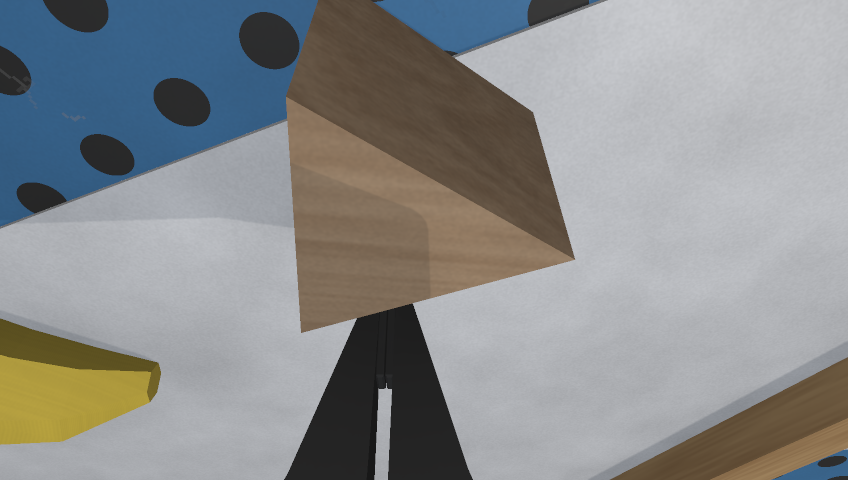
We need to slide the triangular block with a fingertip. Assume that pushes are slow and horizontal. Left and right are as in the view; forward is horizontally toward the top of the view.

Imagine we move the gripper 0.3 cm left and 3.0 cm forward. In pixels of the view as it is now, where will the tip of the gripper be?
(365, 202)

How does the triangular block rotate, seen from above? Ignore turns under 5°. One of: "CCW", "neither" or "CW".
CW

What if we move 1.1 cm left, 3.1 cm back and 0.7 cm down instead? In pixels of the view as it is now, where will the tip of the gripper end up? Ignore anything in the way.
(354, 361)
